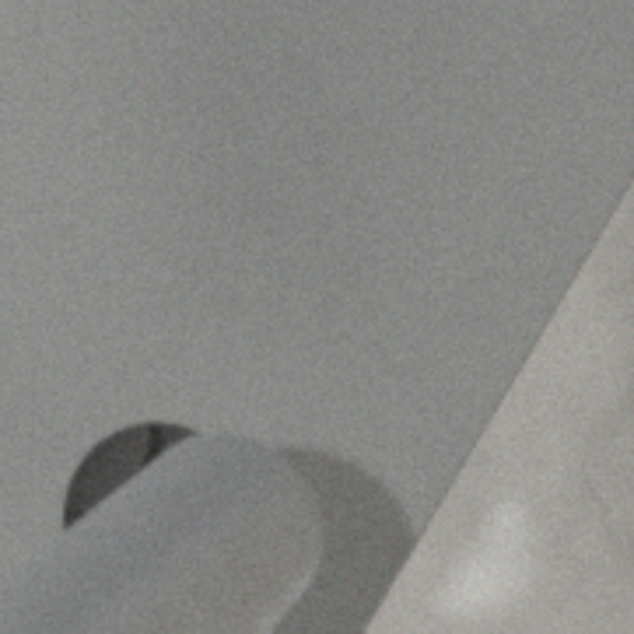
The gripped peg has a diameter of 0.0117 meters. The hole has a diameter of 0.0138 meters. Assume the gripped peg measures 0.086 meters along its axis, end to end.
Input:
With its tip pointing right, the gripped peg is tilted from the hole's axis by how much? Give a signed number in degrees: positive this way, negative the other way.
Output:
33
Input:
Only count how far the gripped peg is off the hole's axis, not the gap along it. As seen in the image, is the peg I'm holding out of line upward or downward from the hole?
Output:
upward
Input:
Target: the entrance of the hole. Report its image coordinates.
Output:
(158, 519)
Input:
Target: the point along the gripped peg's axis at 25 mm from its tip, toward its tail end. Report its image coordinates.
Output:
(120, 629)
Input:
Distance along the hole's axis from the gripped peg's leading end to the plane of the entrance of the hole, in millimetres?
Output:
12.9 mm
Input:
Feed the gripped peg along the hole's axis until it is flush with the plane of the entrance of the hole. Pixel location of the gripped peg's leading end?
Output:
(174, 466)
